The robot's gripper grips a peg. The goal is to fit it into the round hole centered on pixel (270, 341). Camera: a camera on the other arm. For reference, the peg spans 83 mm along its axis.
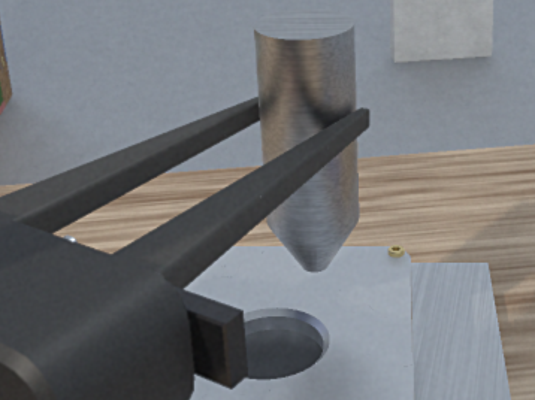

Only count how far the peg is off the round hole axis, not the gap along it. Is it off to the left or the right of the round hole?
right

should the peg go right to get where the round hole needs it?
no

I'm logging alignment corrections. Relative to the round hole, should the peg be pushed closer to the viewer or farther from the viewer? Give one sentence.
It should be pushed closer to the viewer.
